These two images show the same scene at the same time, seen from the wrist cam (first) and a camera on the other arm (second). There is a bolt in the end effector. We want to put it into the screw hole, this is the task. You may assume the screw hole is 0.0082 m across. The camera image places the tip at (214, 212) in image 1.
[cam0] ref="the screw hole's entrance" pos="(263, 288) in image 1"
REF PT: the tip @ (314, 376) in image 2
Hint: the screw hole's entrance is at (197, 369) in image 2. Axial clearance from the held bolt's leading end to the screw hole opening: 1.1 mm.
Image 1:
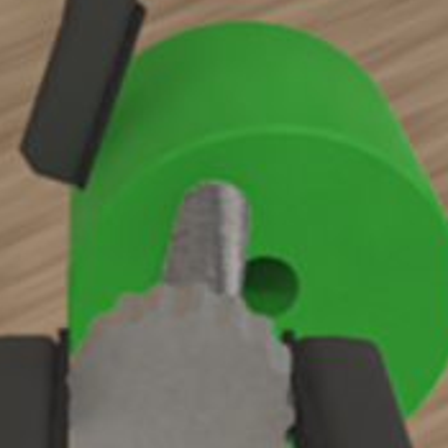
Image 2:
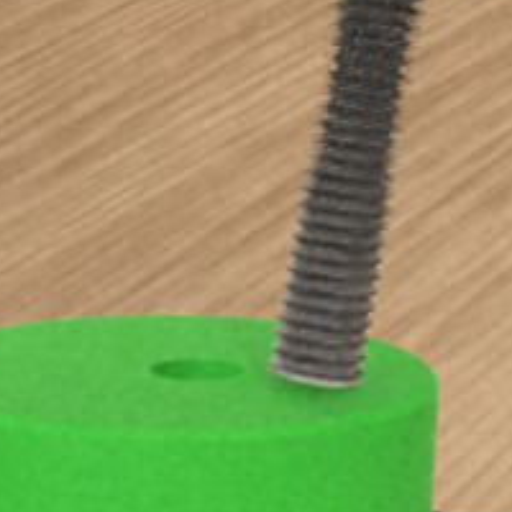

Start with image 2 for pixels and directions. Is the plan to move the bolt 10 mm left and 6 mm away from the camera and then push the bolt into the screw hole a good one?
Not yet. Tilt the bolt's back end 8.6° left, pivoting on its tip. Then make that move, and push it straight in.
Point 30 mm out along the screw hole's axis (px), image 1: (295, 433)
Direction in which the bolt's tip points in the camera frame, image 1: [0.14, -0.39, 0.91]
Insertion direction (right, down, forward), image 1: [-0.01, -0.44, 0.90]
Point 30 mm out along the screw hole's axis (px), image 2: (199, 14)
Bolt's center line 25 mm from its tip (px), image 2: (368, 69)
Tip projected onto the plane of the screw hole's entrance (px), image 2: (314, 389)
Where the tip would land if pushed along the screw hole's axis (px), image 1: (213, 208)

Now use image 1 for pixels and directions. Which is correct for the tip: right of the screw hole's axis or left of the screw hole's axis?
Left

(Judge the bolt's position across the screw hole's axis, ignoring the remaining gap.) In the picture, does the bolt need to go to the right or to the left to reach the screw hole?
It needs to go to the right.
